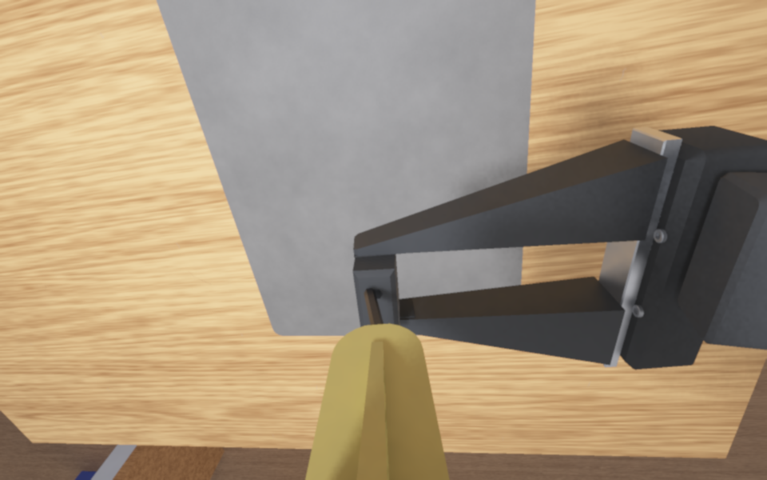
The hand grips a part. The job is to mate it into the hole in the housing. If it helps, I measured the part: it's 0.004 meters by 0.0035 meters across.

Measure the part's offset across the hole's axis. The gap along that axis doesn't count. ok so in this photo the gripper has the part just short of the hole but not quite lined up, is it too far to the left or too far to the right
too far to the left
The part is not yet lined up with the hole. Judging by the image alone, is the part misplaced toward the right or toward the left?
Toward the left
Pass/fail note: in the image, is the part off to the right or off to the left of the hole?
Off to the left
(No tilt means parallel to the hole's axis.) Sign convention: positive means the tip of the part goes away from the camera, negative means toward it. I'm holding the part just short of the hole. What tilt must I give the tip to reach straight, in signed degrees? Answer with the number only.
-6
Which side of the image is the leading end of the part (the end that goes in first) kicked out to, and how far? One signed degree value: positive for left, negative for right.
10°
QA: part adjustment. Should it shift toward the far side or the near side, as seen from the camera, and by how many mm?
Far side, 1.8 mm
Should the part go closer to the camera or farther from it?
Farther
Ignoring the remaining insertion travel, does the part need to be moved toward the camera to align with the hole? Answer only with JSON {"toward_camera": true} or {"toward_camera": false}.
{"toward_camera": false}
